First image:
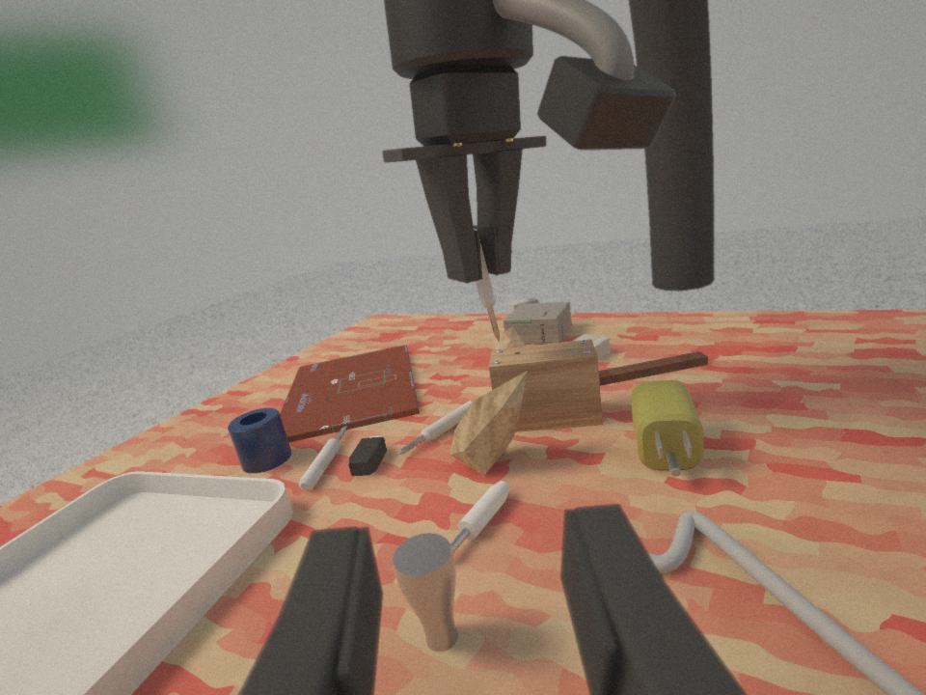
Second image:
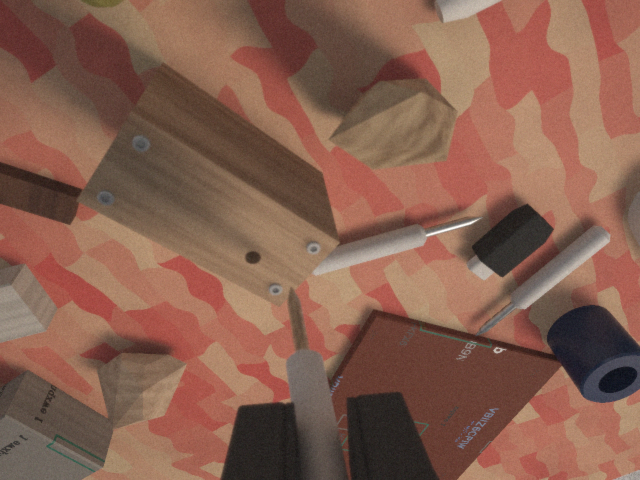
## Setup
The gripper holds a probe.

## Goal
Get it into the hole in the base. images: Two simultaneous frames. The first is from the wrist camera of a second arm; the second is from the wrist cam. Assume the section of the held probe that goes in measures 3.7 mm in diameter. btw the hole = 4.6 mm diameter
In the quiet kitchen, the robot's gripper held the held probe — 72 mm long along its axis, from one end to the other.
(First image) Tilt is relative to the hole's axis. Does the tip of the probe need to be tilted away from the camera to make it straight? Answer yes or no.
yes

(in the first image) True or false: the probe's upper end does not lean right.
true

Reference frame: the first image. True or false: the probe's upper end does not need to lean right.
false

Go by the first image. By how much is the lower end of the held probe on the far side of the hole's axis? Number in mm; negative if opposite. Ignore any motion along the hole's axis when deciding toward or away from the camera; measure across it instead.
-3

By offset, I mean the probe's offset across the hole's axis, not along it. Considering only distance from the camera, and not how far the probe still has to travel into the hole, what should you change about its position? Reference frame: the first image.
Move it farther from the camera

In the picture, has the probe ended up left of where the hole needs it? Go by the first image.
Yes

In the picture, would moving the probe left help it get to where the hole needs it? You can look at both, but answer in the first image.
No
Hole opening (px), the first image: (517, 353)
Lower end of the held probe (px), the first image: (499, 342)
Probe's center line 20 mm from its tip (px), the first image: (491, 311)
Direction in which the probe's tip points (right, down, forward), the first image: [0.27, 0.92, 0.28]
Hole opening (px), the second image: (252, 257)
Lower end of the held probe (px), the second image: (291, 287)
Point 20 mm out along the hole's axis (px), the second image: (252, 303)
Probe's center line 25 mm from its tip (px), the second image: (304, 361)
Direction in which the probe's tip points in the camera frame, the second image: [-0.17, -0.63, 0.76]
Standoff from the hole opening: 10 mm
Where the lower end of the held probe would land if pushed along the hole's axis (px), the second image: (289, 266)
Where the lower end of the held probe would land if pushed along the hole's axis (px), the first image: (501, 356)
